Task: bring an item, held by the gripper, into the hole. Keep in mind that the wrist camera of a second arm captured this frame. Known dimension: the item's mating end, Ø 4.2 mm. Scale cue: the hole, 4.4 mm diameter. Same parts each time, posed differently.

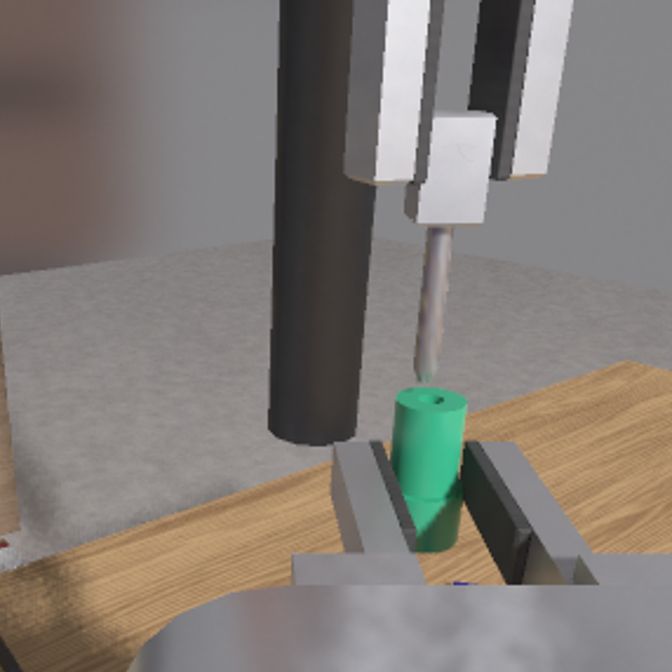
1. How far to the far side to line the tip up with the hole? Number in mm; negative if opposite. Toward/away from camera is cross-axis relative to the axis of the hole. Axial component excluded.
-0.6

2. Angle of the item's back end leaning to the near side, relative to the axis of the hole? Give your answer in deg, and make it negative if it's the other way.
0

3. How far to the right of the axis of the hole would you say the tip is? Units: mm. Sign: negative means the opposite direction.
-1.5

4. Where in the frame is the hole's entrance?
(431, 399)

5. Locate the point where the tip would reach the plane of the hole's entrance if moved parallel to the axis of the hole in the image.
(422, 397)

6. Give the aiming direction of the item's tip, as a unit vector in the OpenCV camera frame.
[0.00, 0.91, 0.42]

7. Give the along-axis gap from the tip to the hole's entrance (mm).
3.0 mm

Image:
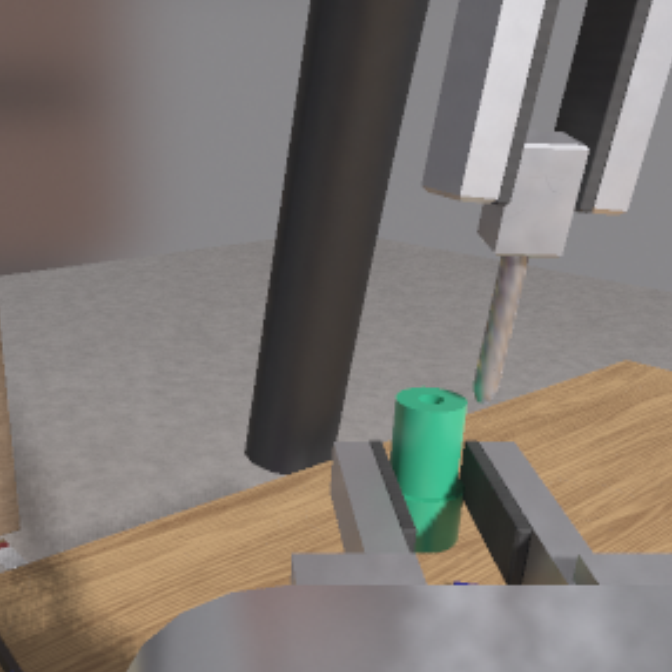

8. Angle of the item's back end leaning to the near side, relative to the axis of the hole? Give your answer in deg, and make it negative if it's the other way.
6

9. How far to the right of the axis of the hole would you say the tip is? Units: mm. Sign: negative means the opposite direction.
8.4

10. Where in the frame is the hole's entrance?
(431, 399)

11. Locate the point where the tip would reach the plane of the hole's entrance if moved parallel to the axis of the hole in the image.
(482, 402)

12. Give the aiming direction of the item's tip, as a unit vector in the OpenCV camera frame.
[-0.04, 0.85, 0.52]

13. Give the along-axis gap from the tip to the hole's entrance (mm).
0.3 mm

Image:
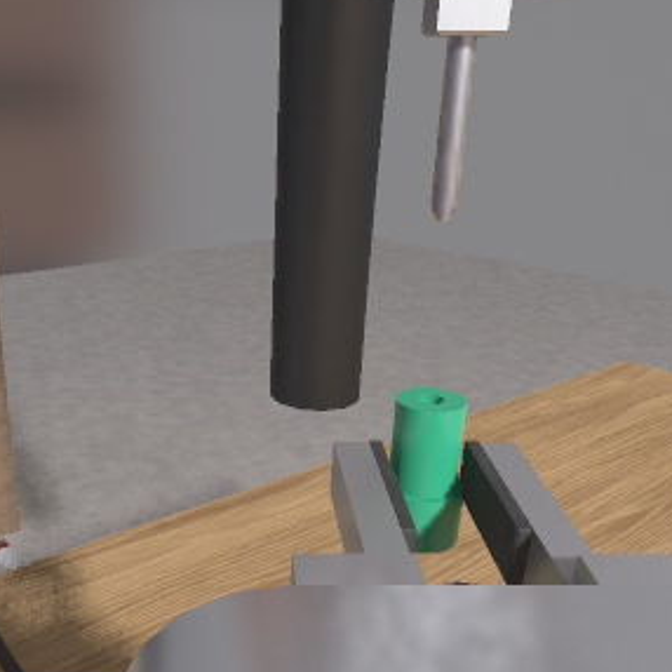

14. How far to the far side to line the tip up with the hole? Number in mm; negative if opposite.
-3.6

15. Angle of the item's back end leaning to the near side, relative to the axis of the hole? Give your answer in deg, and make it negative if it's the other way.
0

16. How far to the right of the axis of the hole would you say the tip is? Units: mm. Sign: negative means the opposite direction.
-1.4

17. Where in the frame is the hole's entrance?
(431, 399)

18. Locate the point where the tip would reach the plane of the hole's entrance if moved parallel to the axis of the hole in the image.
(423, 391)

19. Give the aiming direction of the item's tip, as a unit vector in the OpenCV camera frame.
[0.00, 0.91, 0.42]

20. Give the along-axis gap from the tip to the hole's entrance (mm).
29.5 mm
